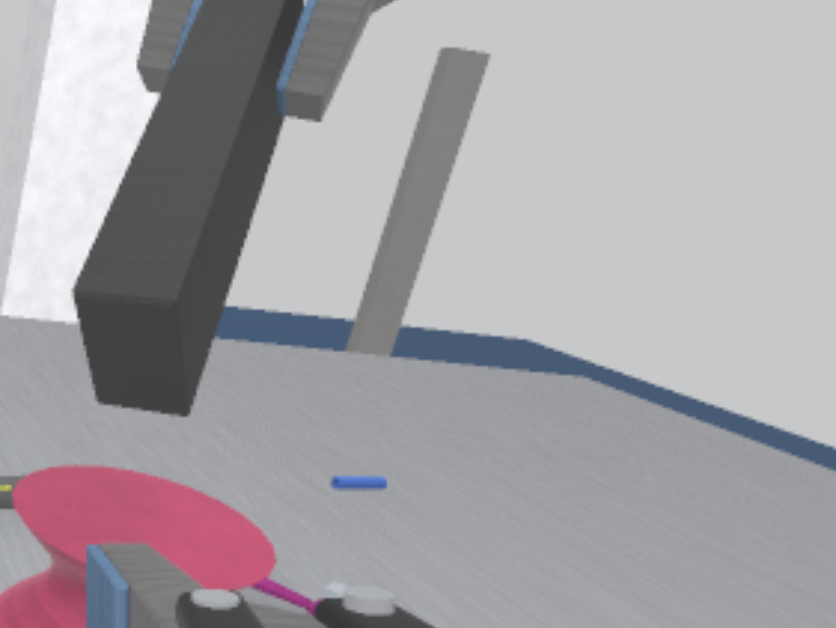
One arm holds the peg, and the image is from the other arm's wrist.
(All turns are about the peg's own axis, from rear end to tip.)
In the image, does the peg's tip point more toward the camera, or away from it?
toward
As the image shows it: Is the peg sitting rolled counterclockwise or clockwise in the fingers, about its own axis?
counterclockwise
